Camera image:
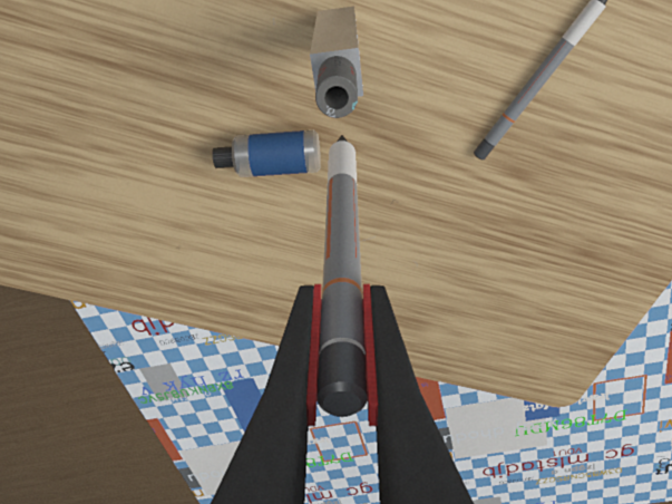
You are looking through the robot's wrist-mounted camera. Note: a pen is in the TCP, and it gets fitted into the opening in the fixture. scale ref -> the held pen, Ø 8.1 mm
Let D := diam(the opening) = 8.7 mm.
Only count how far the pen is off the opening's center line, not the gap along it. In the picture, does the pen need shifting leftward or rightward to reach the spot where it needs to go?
It needs shifting leftward.

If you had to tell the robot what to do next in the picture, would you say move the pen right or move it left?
I'd say move it left.

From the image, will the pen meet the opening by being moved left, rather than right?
Yes

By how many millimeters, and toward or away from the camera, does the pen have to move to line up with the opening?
4.8 mm toward the camera.

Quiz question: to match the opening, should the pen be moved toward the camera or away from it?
Toward it
